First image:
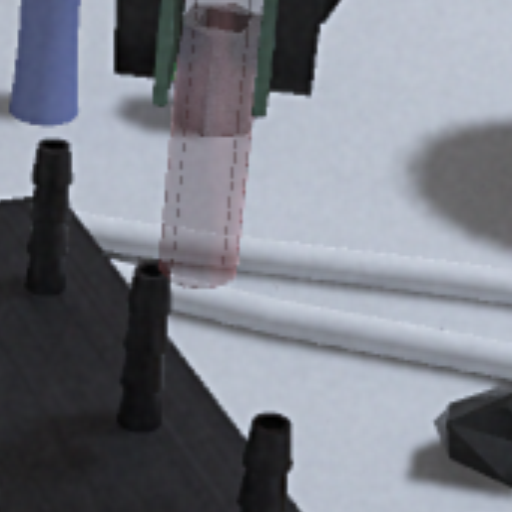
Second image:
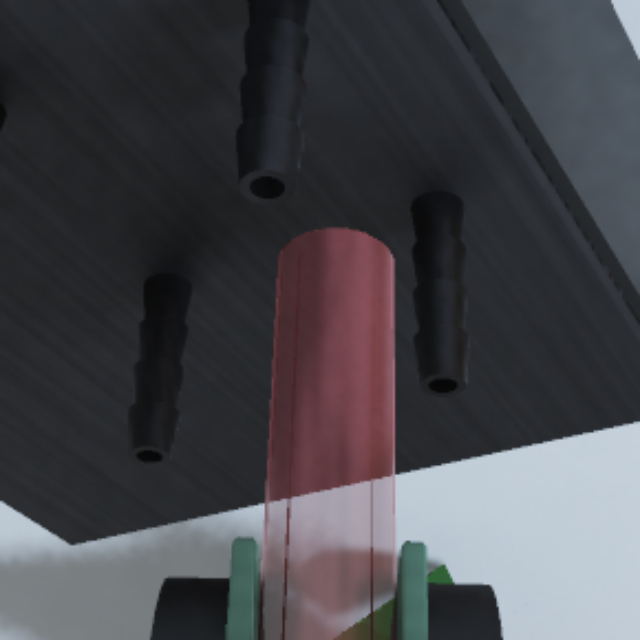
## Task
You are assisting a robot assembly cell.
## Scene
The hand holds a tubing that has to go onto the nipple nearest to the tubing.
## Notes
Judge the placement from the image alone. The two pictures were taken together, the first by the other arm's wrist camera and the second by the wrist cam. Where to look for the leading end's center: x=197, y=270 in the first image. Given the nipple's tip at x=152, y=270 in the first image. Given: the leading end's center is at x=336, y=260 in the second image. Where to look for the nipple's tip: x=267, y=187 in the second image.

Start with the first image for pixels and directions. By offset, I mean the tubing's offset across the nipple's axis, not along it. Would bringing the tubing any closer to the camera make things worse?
Yes

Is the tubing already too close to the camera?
Yes

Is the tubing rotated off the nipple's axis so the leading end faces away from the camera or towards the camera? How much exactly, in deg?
0°
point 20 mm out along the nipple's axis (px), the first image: x=165, y=120
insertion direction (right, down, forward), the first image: [-0.08, 0.89, 0.45]
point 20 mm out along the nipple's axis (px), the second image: x=252, y=415
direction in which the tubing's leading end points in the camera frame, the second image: [0.02, -0.80, 0.59]
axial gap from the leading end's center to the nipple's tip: 3.4 mm
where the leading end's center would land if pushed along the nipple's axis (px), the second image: x=337, y=225
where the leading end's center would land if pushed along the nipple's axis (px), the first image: x=194, y=295
